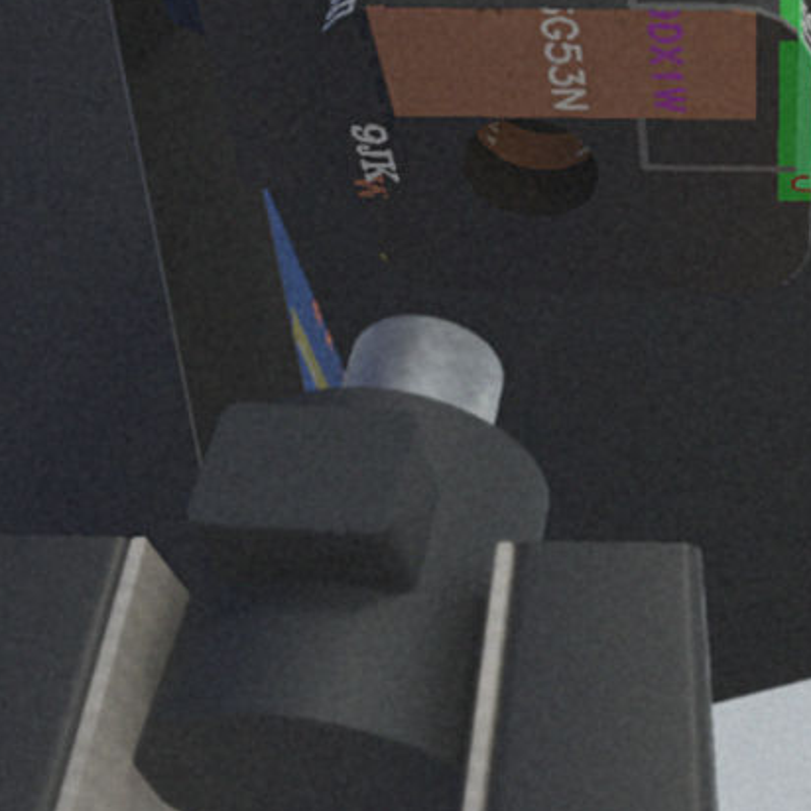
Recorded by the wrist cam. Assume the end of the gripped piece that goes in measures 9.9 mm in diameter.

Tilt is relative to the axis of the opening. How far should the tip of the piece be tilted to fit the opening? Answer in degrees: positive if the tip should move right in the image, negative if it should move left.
-3°
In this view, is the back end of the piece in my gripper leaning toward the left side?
Yes
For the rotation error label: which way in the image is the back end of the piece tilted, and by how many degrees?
Left, 3°
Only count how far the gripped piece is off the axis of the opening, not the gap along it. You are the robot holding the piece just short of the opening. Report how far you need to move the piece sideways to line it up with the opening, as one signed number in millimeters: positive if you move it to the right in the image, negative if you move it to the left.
+4.6 mm
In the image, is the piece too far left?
Yes
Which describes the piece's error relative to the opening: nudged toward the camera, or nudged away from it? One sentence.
It's nudged toward the camera.
